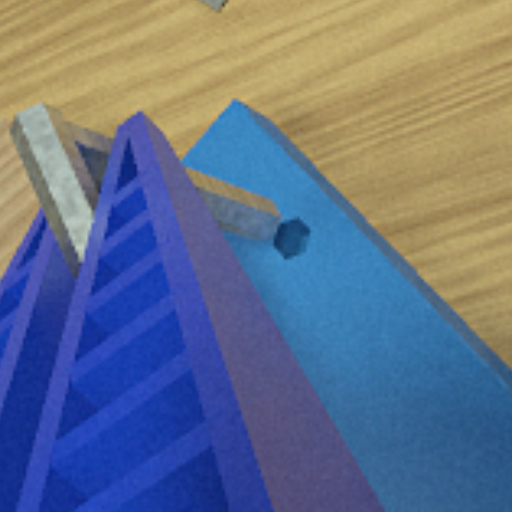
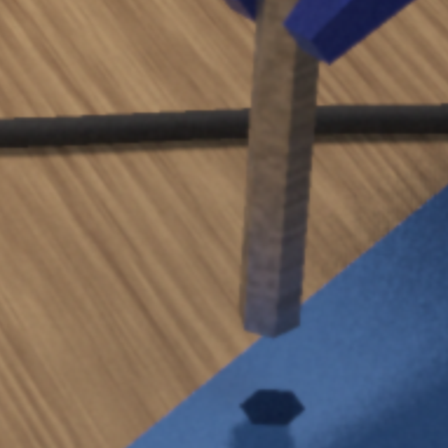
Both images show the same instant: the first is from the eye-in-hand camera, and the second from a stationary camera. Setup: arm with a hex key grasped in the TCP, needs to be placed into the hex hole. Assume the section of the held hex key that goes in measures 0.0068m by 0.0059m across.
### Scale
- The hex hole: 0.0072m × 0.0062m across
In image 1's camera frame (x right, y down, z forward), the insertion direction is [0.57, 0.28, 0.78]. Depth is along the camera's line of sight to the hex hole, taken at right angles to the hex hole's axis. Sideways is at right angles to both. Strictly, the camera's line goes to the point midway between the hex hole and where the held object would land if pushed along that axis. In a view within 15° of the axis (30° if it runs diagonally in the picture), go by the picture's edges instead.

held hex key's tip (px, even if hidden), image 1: (264, 220)
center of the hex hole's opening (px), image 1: (291, 238)
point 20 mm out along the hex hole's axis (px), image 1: (226, 206)
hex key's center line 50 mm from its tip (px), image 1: (59, 147)
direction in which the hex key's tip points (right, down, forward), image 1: [0.58, 0.21, 0.79]
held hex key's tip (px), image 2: (268, 322)
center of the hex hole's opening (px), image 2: (272, 407)
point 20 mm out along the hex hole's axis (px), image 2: (270, 253)
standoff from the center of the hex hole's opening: 0.0106 m
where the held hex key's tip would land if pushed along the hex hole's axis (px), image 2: (269, 402)
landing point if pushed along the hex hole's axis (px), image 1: (297, 236)
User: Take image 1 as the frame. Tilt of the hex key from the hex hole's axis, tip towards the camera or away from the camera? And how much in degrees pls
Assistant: away, 1 deg
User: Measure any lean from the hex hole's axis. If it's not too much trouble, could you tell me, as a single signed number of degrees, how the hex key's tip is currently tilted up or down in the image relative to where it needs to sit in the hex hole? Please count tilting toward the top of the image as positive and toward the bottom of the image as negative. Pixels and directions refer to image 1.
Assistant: +3°
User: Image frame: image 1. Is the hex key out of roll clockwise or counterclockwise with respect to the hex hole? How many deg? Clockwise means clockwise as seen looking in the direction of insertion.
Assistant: clockwise, 13 deg
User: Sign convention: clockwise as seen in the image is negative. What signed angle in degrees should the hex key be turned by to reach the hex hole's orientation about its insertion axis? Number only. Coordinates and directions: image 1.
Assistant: 13
